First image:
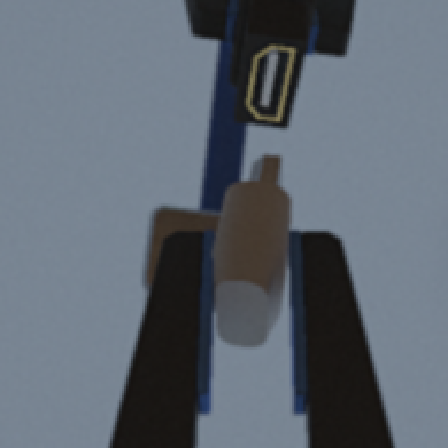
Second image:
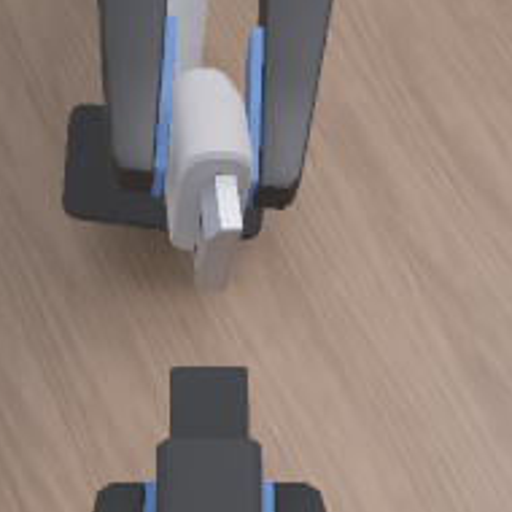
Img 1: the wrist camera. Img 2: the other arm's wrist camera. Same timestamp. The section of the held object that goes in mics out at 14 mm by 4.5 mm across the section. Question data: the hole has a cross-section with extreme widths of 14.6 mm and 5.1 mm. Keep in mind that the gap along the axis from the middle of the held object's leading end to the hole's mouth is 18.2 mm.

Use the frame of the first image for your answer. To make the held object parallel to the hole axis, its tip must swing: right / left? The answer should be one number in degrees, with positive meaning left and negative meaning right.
+6

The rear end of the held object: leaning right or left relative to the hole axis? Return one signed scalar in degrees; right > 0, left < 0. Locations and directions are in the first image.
-6

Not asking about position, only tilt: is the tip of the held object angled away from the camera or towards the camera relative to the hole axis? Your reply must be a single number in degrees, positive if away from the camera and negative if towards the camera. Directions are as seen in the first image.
+1

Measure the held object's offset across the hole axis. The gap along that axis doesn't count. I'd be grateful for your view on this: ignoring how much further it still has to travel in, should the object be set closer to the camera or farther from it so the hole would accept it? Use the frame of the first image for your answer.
closer

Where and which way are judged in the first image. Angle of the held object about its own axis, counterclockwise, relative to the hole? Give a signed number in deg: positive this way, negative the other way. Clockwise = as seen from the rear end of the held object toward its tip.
+8

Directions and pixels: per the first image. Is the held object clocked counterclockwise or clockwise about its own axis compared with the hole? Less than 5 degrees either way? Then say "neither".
Counterclockwise
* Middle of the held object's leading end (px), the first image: (266, 185)
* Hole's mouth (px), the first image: (268, 83)
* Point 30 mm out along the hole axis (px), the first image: (261, 217)
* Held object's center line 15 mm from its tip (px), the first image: (253, 256)
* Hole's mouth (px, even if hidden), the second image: (209, 403)
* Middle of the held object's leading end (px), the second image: (217, 262)
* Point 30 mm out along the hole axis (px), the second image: (209, 215)
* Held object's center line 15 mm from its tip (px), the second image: (206, 172)
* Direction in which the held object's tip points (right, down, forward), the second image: [0.10, 0.92, -0.37]
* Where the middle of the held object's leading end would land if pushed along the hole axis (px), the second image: (218, 382)
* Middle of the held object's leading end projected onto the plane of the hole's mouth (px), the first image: (270, 109)

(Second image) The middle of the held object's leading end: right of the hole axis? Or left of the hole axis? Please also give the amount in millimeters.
1 mm right

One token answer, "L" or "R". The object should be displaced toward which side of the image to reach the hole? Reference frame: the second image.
L
